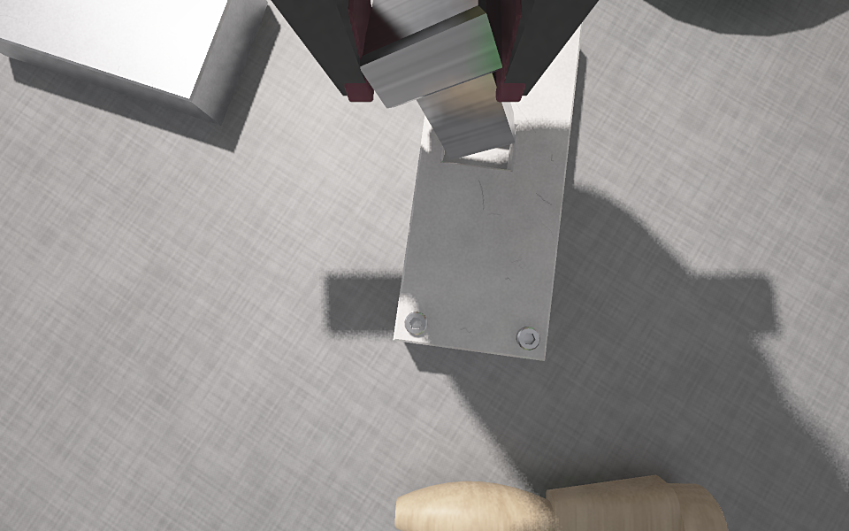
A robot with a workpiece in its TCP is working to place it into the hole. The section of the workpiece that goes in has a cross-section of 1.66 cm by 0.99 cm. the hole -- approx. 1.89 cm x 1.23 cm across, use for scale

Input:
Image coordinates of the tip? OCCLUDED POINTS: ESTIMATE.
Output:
(482,138)
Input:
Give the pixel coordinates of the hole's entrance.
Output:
(479,143)
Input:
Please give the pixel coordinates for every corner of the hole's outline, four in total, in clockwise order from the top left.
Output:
(448,117), (516,126), (511,169), (442,160)
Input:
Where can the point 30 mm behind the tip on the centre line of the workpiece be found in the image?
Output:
(433,26)
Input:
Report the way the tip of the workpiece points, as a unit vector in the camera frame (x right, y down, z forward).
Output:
[0.41, 0.40, 0.82]
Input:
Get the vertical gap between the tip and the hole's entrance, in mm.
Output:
7.2 mm
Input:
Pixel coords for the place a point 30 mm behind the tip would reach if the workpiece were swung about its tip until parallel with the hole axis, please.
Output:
(505,62)
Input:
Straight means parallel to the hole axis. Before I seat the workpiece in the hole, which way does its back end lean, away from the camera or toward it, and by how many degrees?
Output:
Away from the camera, by 14 degrees.
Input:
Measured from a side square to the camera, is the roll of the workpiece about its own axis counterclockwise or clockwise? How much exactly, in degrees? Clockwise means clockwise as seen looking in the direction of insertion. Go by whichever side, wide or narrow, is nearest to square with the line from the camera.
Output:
Clockwise, 17°
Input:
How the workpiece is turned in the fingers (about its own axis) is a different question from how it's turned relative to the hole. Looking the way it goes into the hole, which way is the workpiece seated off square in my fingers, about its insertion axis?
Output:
Clockwise
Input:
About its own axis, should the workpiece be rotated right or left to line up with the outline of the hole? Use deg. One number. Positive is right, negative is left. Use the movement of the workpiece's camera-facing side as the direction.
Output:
-9
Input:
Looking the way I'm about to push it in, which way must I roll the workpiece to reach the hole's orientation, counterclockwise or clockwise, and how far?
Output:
Clockwise, 9°.
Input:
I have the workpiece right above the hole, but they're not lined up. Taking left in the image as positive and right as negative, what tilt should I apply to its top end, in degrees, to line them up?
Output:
-30°
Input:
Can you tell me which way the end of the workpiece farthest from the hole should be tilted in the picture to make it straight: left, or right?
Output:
Right
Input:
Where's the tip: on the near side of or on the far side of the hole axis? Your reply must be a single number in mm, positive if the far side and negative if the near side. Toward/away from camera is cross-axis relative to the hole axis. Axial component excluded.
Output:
-1.8
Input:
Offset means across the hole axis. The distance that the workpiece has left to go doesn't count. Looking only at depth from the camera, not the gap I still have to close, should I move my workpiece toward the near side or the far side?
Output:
Toward the far side.
